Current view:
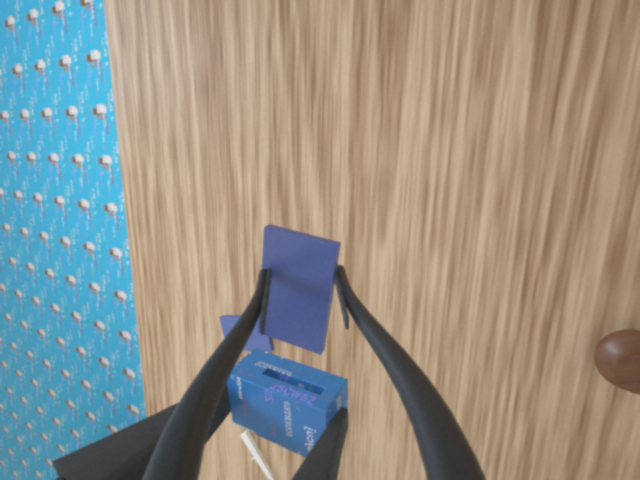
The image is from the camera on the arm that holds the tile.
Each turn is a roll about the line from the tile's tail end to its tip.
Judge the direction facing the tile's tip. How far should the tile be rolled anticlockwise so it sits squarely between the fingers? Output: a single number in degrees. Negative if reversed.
-25
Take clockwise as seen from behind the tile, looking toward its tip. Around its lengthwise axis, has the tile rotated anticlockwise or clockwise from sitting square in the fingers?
Clockwise
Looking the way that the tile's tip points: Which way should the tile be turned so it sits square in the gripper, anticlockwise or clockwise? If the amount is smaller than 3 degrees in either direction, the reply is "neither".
Anticlockwise
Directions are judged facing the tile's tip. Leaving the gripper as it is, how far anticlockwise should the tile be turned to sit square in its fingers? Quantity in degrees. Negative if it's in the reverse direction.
-25
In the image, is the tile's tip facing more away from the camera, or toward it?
Away
